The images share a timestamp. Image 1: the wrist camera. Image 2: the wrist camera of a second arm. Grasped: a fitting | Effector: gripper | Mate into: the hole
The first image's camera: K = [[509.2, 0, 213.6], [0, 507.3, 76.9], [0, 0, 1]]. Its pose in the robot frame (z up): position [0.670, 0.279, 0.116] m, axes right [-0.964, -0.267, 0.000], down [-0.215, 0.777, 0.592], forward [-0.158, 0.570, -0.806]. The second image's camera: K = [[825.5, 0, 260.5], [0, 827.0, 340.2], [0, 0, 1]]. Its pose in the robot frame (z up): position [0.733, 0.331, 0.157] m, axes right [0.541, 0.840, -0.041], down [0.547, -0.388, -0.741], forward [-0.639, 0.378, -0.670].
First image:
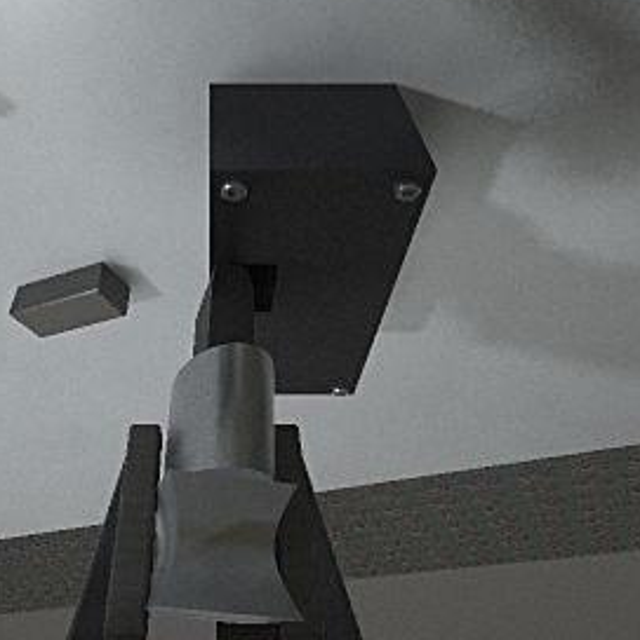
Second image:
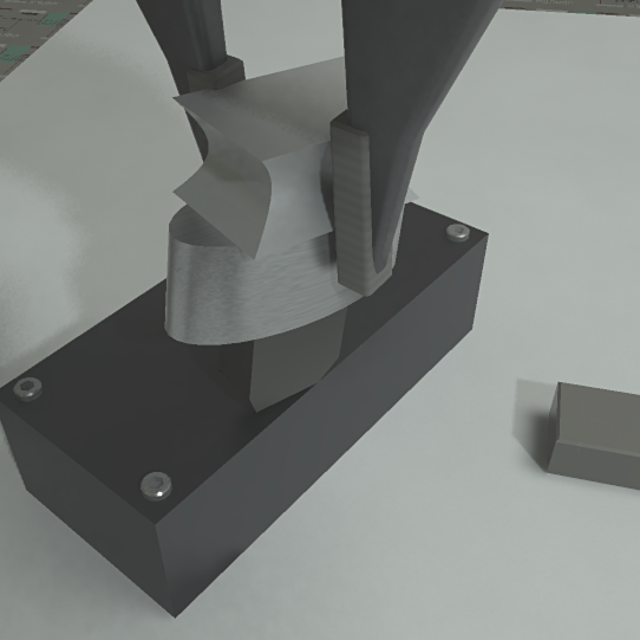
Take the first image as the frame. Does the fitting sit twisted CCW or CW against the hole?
It sits twisted 12° CW.
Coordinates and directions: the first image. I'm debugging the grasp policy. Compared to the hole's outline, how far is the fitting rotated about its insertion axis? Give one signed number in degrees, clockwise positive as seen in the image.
12°
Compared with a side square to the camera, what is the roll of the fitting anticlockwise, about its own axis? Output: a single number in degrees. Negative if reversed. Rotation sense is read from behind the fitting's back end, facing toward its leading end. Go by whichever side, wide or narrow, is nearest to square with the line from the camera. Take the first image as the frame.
-11
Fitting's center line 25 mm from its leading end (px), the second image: (288, 283)
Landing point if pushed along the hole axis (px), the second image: (277, 396)
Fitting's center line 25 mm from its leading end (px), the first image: (219, 390)
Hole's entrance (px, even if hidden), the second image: (280, 352)
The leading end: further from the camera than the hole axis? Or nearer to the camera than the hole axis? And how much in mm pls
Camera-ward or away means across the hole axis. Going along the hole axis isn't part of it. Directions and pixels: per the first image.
Nearer, 10 mm
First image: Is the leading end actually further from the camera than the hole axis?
No
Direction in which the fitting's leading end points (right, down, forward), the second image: [-0.07, 0.76, 0.65]
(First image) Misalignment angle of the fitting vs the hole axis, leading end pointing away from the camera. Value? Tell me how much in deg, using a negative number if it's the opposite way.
-5
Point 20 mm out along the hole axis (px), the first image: (258, 369)
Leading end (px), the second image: (277, 386)
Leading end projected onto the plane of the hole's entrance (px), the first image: (224, 269)
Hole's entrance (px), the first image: (253, 290)
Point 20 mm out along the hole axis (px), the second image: (277, 276)
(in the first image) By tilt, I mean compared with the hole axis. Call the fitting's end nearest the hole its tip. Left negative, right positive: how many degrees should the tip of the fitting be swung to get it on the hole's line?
-4°
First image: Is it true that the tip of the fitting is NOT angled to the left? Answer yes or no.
yes
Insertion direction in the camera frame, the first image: [0.00, -0.59, 0.81]
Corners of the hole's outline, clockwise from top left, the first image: (232, 265), (277, 265), (271, 313), (230, 313)
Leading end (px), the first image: (224, 279)
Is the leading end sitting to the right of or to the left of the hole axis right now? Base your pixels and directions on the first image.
Left
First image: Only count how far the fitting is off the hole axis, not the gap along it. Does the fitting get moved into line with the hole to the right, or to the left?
right
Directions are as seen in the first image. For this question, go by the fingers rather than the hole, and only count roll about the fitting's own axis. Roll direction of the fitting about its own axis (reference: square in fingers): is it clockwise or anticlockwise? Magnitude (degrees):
Clockwise, 11 deg
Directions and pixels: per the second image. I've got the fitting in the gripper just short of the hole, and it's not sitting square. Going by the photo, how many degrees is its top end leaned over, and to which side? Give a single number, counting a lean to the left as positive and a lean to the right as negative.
-6°
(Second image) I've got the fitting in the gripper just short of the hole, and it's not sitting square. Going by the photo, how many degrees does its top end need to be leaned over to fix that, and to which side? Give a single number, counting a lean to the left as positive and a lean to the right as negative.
6°
